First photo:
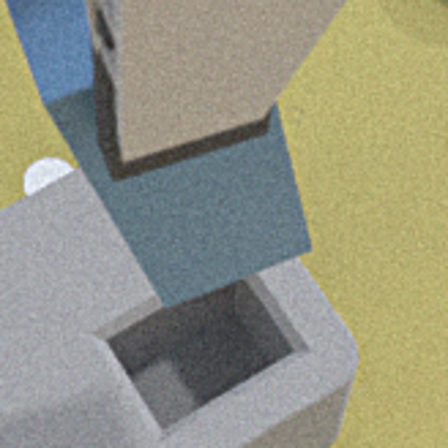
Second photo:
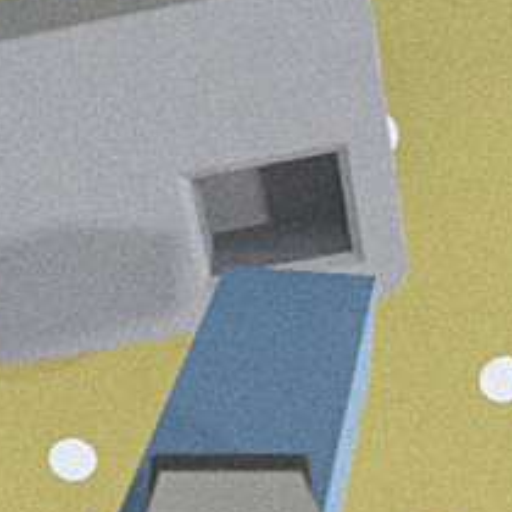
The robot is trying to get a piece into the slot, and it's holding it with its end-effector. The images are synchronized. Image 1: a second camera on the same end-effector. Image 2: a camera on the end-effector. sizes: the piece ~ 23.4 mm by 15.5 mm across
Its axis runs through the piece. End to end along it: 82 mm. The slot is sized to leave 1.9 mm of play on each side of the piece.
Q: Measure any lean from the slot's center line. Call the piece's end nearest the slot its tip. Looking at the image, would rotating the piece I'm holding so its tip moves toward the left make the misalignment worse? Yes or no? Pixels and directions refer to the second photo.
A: No
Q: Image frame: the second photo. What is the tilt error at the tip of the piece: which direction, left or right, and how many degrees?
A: Right, 8°
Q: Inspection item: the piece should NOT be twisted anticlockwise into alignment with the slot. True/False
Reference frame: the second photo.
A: False
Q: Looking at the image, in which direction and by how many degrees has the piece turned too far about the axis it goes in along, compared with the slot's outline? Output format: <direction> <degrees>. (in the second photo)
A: clockwise 12
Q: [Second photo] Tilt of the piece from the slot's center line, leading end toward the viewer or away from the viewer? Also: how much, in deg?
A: Toward, 1°
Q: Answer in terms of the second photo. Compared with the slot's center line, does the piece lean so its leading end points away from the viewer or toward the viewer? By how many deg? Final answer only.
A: Toward, 1°
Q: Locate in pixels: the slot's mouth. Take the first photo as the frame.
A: [199, 342]
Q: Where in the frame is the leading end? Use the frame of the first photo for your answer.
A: [221, 234]
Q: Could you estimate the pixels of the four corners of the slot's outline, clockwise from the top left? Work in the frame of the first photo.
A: [104, 336], [236, 260], [295, 348], [161, 427]
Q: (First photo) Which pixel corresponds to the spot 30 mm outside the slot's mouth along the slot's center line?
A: [198, 282]
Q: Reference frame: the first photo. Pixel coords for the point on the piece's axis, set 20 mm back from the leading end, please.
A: [203, 191]
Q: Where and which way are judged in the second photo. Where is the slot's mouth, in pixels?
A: [272, 219]
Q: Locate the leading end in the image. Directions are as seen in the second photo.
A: [298, 316]
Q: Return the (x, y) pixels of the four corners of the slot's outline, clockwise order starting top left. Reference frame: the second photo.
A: [188, 182], [337, 154], [353, 255], [210, 281]
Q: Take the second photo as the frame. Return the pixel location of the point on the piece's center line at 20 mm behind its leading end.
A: [280, 373]
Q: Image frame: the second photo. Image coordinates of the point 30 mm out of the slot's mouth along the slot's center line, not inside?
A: [272, 280]
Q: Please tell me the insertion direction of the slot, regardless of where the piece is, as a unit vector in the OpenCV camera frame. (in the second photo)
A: [0.04, -0.52, 0.85]
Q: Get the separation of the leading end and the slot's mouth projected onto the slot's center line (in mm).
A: 46.1 mm
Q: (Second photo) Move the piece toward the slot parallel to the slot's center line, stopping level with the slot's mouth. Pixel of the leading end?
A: [293, 217]
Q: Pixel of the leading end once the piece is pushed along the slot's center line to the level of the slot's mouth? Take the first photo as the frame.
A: [219, 332]
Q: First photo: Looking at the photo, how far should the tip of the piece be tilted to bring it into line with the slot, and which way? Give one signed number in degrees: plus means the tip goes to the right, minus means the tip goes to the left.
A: -7°
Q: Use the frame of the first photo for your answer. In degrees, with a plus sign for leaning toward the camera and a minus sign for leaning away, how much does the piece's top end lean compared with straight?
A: +5°
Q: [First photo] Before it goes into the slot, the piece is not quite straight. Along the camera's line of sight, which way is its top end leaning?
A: Toward the camera
